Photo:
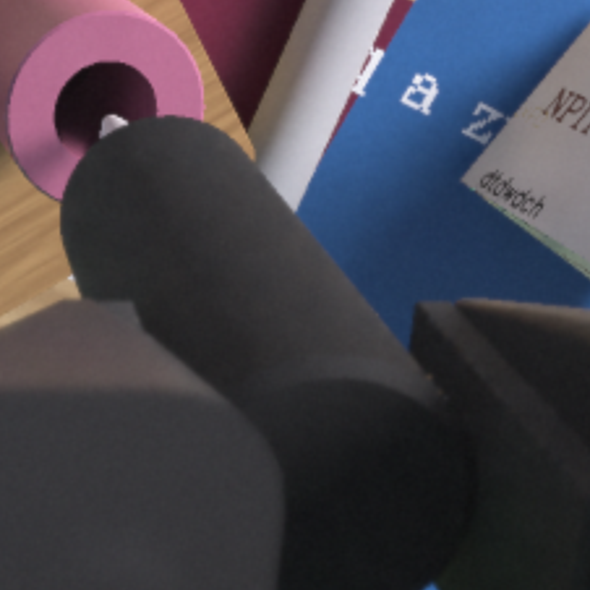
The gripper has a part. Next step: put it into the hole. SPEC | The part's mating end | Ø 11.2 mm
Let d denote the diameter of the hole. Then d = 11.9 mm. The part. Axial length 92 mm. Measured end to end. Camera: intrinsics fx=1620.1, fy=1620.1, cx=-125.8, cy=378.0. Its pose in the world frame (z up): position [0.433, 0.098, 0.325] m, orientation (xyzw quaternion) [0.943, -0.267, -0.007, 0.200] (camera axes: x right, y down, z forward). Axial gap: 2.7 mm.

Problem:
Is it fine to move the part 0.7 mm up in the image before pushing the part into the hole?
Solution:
No. Swing the part's back end 5.3° right, pivoting on its tip. Then make that move, and guide it straight in.

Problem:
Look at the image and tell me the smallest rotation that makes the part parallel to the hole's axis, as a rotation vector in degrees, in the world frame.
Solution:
[2, 5, 0]

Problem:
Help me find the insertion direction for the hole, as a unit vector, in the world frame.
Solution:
[0.00, 0.00, -1.00]

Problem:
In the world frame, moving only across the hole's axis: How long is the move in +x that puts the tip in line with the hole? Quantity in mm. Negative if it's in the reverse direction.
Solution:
0.3

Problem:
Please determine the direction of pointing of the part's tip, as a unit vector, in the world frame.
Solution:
[0.08, -0.04, -1.00]
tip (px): [111, 124]
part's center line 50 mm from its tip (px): [192, 272]
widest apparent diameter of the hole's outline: 107 px
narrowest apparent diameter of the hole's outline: 99 px
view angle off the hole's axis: 18.7°
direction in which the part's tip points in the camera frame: [0.00, -0.39, 0.92]
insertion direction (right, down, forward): [-0.09, -0.38, 0.92]
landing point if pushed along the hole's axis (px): [105, 119]
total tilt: 5.3°
